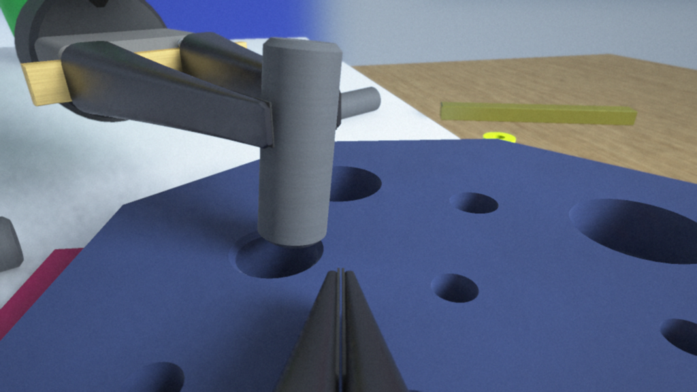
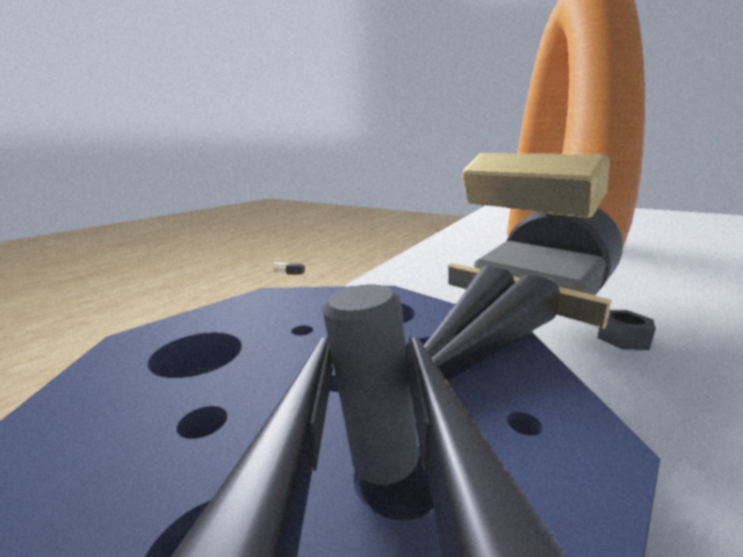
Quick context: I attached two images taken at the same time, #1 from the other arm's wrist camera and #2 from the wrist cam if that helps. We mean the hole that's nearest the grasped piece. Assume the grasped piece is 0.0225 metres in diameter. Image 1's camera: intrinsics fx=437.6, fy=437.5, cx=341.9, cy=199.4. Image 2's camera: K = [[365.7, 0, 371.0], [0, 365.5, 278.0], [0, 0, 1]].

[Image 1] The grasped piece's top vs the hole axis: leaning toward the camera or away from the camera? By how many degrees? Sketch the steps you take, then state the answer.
If it were straight, the grasped piece would be seen about 59° from end-on
It's seen about 64° from end-on
Its top leans 64 - 59 = 5° away from the camera, so its leading end points toward the camera
Answer: 5° away
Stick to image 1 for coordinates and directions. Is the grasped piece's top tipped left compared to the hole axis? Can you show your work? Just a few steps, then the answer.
Leading end at [292, 235]
50 mm back along its center line: [301, 79]
If it were straight, that would be at [282, 81]
The difference has a component of 19.8 px right
At about 3.53 px/mm, that's 19.8 / 3.53 = 5.6 mm
Its top leans asin(5.6 / 50) = 6° that way, so its leading end points left
Answer: no
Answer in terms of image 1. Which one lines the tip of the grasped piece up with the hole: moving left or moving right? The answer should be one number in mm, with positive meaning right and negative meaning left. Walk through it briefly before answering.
Leading end at [292, 235], hole at [276, 250]
Gap along the axis ≈ 4.9 mm
Pushed straight in, it lands at [292, 247]
Its miss has a component of 16.3 px right
Scale that way ≈ 3.02 px/mm
Offset = 16.3 / 3.02 = 5.4 mm
Answer: -5.4
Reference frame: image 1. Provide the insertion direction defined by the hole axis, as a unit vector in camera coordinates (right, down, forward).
[0.00, 0.89, 0.45]
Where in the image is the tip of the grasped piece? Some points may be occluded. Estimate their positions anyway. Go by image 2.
[385, 460]
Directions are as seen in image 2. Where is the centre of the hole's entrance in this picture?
[399, 477]
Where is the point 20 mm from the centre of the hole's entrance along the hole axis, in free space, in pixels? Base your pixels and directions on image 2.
[401, 430]
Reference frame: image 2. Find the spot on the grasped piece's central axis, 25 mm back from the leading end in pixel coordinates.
[376, 399]
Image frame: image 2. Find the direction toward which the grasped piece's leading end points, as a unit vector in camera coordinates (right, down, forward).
[0.13, 0.93, 0.34]
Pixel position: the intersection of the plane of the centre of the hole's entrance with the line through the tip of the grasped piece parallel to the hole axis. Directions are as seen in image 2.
[385, 471]
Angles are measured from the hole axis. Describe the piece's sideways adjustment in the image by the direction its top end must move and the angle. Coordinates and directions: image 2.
Right, 8°
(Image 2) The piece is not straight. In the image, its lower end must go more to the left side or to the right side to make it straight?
left
